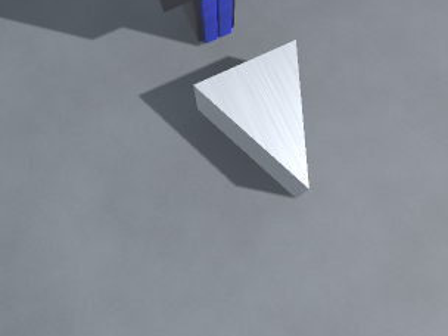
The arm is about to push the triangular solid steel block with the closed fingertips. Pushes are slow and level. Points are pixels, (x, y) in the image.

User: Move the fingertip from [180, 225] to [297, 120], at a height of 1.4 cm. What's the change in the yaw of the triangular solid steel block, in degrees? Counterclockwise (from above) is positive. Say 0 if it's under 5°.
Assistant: 63
